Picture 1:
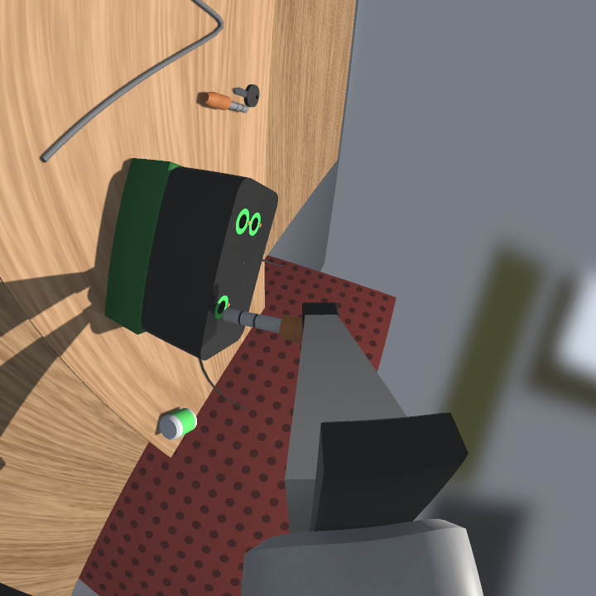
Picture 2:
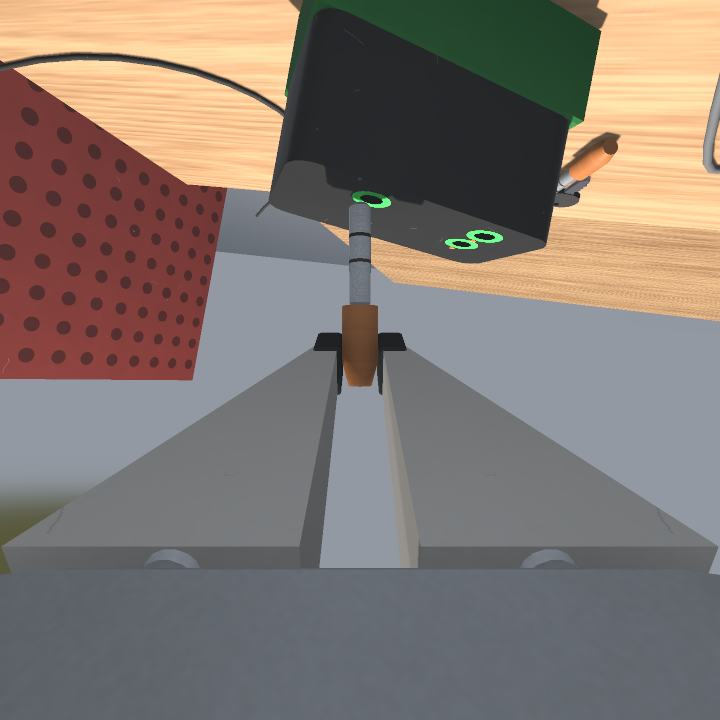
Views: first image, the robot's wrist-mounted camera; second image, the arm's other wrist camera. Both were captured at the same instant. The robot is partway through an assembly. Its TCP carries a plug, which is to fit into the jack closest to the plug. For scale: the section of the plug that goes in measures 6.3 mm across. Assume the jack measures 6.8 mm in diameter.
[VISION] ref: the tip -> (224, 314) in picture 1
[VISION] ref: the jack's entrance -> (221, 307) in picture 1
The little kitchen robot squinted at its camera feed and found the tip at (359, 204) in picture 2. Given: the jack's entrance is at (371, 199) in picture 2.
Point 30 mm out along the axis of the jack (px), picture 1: (280, 329)
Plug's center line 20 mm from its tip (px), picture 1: (263, 322)
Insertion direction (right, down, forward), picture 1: [-0.93, -0.32, 0.20]
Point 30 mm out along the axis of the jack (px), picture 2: (352, 299)
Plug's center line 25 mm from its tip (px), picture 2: (359, 289)
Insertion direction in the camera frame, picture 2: [0.18, -0.98, -0.02]
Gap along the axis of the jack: 2.0 mm
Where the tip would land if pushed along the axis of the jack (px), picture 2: (361, 197)
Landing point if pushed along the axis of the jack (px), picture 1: (221, 312)

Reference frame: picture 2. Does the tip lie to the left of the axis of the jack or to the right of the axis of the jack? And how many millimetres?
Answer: 3.1 mm left

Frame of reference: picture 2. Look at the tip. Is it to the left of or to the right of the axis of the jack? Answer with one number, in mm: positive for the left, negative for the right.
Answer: 3.1

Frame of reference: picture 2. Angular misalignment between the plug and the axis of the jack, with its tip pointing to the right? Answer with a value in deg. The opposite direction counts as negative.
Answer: -10.6

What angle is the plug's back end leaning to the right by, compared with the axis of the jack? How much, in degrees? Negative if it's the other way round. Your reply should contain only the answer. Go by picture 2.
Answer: 10.6
